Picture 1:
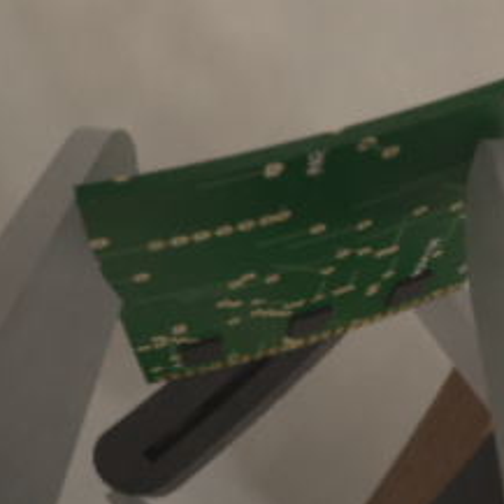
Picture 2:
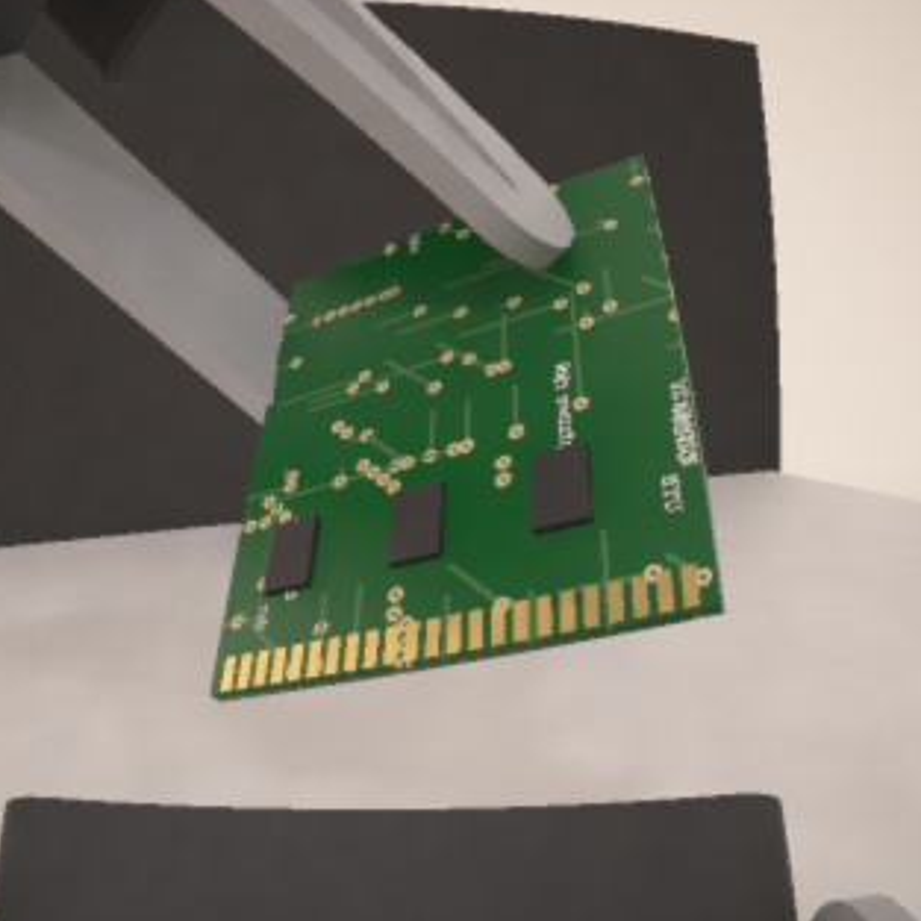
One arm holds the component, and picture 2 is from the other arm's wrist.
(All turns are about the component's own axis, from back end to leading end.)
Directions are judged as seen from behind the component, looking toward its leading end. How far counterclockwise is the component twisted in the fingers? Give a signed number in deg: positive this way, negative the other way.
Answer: 23

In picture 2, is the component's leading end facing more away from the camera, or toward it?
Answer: Toward

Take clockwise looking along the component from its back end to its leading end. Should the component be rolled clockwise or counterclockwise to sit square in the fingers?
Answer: Clockwise

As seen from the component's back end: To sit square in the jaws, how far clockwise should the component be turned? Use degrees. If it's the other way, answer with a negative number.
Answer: 23

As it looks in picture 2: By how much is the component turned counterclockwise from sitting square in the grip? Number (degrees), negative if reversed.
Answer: -23
